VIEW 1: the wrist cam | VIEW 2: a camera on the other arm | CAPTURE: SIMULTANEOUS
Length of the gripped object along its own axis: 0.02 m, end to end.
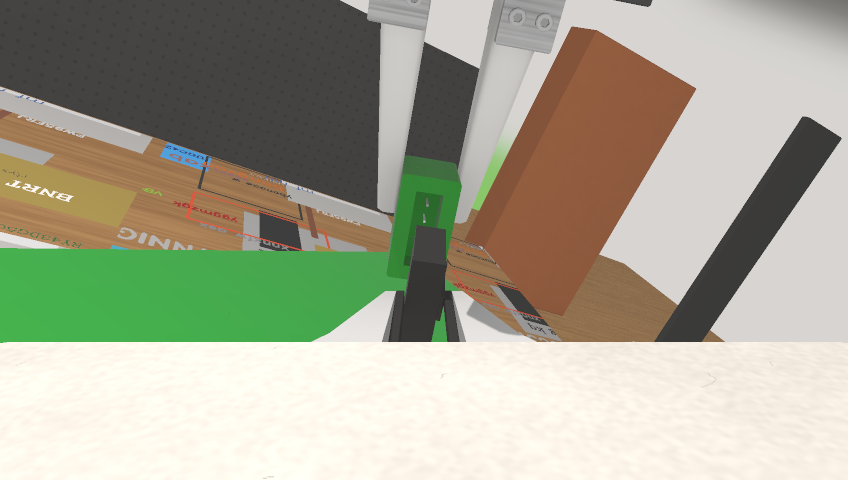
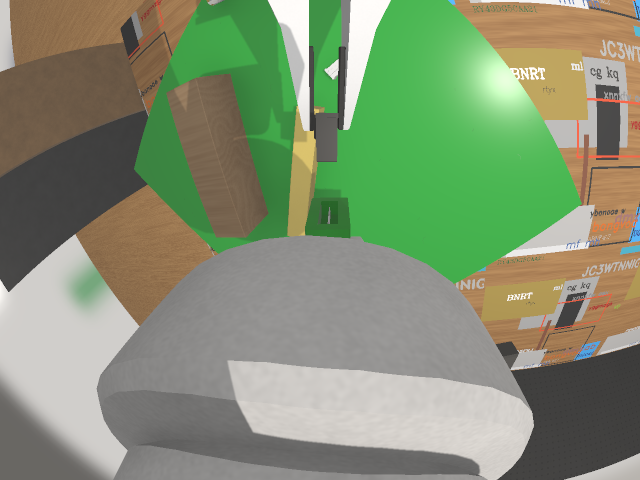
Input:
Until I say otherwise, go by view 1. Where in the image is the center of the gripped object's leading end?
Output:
(424, 265)
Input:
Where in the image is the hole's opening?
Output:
(422, 231)
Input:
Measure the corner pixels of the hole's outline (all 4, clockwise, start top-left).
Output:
(416, 191), (443, 195), (429, 269), (403, 265)
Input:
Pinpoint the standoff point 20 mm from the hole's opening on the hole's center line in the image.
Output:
(424, 256)
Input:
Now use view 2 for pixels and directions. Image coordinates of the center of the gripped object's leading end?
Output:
(327, 158)
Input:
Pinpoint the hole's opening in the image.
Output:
(328, 211)
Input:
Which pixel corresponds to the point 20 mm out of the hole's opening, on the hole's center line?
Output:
(327, 172)
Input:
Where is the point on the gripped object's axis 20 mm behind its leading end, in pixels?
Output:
(327, 115)
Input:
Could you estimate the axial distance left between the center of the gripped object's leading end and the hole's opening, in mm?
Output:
26.5 mm
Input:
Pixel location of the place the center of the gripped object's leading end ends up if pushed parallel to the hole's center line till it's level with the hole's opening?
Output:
(329, 211)
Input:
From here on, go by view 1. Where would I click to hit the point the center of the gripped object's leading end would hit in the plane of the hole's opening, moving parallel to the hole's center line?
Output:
(422, 231)
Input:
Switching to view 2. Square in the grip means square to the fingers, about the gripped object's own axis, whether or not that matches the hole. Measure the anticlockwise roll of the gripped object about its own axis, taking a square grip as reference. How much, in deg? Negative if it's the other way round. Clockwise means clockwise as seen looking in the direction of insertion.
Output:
-9
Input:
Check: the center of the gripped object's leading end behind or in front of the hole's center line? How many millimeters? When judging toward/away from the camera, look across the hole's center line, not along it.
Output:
0.0 mm
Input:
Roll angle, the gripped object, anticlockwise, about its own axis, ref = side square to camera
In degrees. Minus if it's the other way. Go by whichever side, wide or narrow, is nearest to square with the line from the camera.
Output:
-1
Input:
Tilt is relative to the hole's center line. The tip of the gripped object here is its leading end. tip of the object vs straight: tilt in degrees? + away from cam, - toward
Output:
-7°
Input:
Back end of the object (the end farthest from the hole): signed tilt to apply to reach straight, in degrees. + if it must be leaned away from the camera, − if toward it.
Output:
-7°
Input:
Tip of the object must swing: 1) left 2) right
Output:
2
